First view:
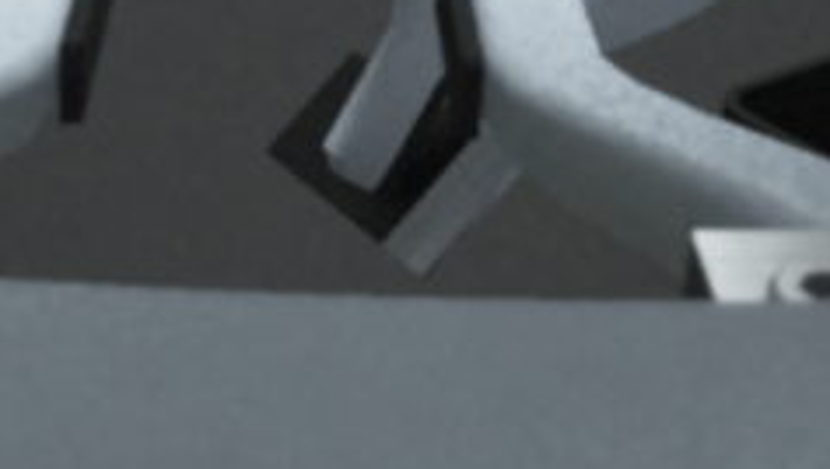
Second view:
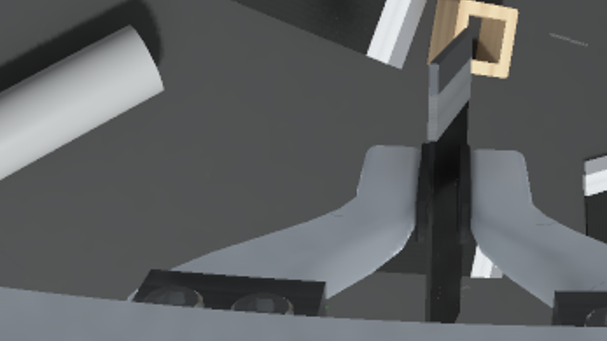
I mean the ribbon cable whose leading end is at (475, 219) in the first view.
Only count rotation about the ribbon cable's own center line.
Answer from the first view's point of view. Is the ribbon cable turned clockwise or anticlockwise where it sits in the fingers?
Clockwise
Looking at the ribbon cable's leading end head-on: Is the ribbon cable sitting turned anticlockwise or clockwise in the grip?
Clockwise
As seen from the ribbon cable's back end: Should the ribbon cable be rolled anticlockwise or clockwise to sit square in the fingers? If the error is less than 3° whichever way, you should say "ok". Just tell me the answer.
Clockwise
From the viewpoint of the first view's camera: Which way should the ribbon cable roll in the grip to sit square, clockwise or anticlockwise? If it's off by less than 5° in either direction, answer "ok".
Anticlockwise
